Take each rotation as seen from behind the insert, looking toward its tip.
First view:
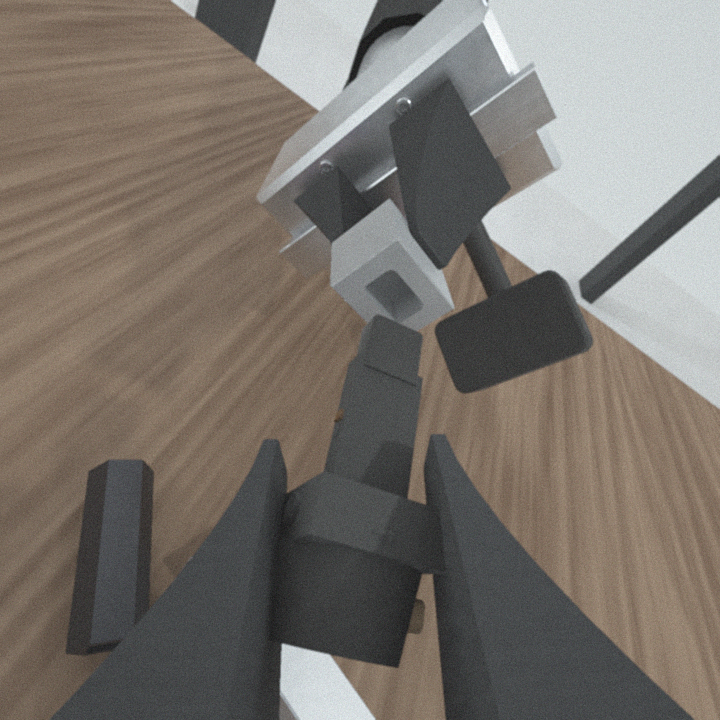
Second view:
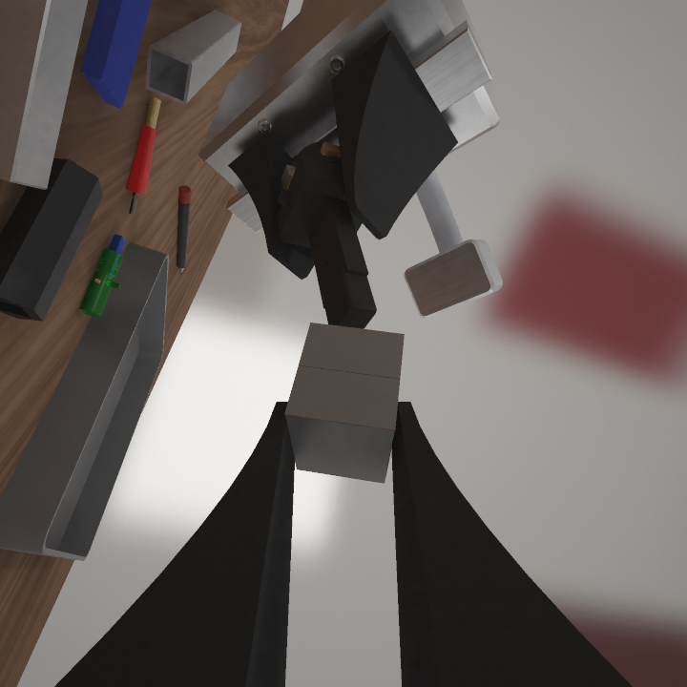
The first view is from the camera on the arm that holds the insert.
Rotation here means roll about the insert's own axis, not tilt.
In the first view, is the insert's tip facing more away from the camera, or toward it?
Away
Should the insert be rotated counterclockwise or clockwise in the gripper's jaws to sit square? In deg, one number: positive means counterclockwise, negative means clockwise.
25
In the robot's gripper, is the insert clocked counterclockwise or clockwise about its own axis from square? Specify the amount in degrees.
25° clockwise
